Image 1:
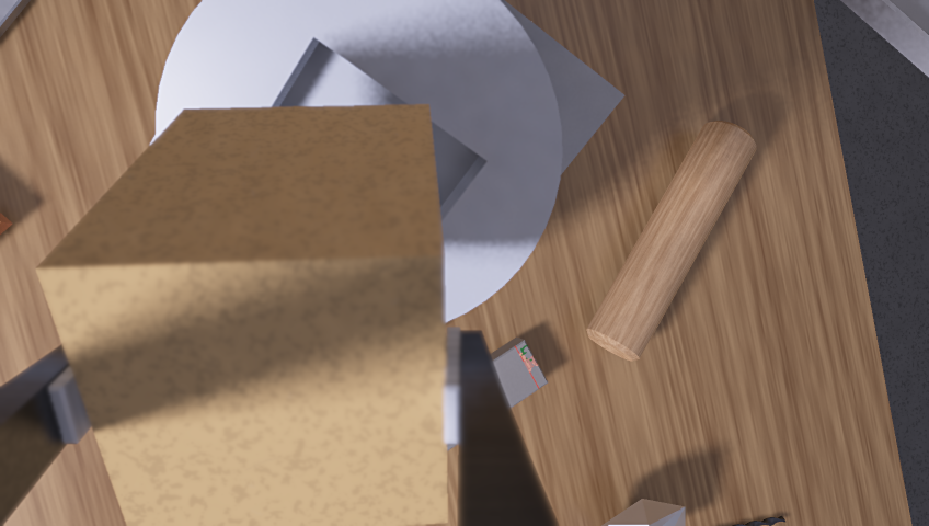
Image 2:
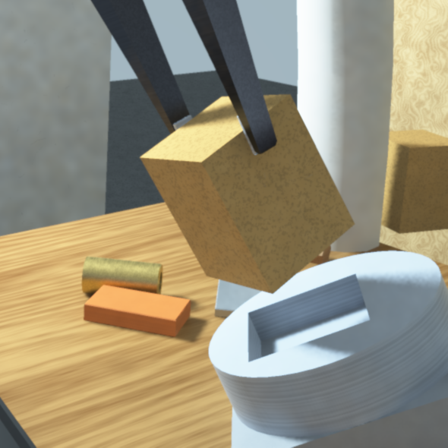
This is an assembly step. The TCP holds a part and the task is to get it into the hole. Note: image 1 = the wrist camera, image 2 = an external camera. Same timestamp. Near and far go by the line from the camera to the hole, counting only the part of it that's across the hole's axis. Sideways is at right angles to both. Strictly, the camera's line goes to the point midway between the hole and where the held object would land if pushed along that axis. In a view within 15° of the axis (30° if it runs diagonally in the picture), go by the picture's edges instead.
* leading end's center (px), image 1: (320, 215)
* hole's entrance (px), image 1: (347, 183)
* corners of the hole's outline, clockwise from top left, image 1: (313, 36), (487, 161), (377, 307), (211, 204)
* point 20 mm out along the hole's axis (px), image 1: (336, 204)
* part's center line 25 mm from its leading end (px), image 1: (308, 265)
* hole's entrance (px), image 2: (304, 316)
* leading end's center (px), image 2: (278, 251)
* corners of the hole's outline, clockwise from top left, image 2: (247, 312), (355, 273), (369, 319), (248, 362)
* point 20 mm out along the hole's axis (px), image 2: (288, 280)
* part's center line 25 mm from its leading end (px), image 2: (256, 209)
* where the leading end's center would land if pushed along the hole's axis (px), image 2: (305, 313)
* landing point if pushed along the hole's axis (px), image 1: (343, 176)
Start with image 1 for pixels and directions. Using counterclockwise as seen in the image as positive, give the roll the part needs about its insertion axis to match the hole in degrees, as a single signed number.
-36
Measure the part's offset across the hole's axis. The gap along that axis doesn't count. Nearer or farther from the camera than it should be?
nearer
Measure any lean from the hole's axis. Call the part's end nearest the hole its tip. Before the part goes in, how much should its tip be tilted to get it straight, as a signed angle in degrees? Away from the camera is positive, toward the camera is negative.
+3°
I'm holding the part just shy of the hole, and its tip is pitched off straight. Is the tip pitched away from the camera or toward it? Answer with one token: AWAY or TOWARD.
TOWARD
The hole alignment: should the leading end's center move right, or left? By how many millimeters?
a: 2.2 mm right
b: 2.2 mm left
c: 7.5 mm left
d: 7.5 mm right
a
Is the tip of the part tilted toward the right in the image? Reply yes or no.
no
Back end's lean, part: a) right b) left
a
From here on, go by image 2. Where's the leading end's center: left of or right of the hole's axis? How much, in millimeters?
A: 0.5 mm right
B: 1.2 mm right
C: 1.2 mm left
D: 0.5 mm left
B
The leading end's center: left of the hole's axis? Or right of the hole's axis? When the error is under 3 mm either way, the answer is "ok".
ok
